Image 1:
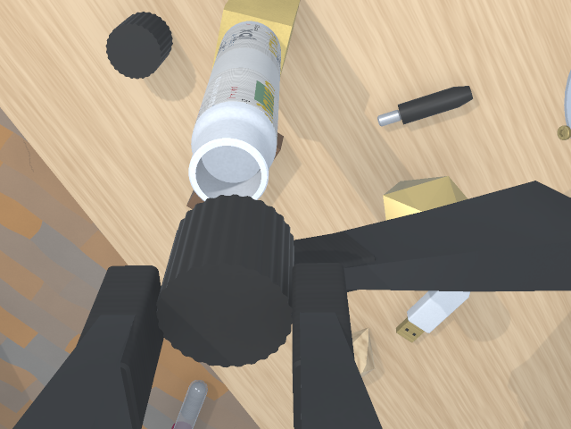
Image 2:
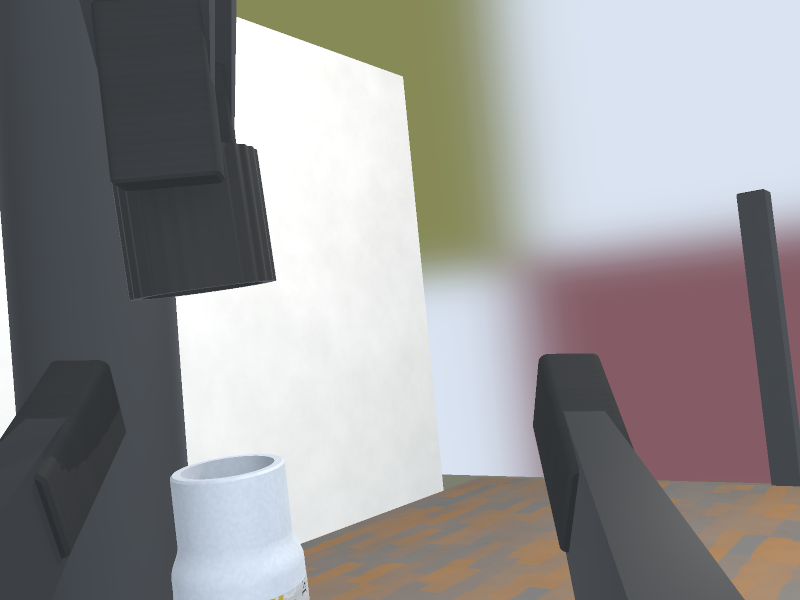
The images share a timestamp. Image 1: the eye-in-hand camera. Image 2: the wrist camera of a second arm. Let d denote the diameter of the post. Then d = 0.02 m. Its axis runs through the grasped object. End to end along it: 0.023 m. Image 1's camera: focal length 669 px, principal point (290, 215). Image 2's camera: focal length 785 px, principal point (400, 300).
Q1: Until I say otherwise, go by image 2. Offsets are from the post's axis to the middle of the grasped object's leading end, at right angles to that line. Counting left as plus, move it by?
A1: -0.6 mm
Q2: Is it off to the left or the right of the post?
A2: left
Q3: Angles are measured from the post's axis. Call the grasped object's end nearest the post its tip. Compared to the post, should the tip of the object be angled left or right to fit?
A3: Left.
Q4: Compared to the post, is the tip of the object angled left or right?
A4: Right.
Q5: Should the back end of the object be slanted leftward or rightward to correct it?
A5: It should be slanted rightward.
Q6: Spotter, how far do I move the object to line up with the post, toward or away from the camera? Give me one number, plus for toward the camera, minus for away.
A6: -3.9 mm
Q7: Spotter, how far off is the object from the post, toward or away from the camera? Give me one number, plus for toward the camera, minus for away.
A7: +3.9 mm
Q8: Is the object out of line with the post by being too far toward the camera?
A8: Yes
